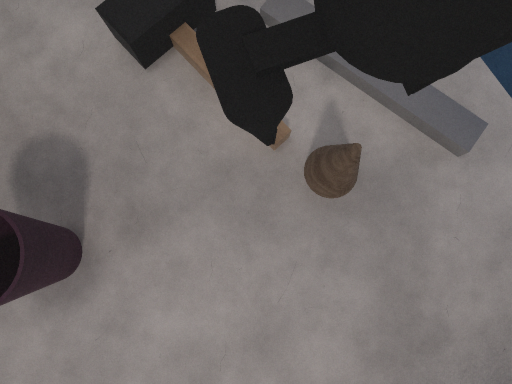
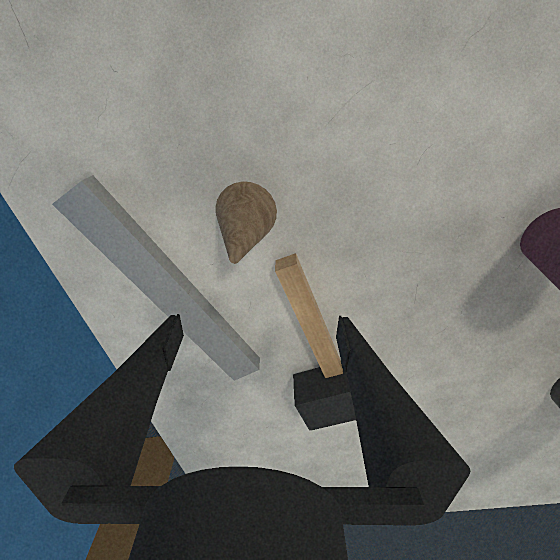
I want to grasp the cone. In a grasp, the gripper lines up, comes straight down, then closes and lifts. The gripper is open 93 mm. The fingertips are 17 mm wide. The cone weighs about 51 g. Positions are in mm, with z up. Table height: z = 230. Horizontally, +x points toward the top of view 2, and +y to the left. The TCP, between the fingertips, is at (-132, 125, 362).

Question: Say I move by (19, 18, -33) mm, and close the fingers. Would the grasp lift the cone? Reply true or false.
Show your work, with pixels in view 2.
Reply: Open fingertips: (163, 268) and (305, 270)
Their height above the table: 99 mm
Way in: clear.
Between the pads: nothing. They close 9 mm short of it.
Answer: false
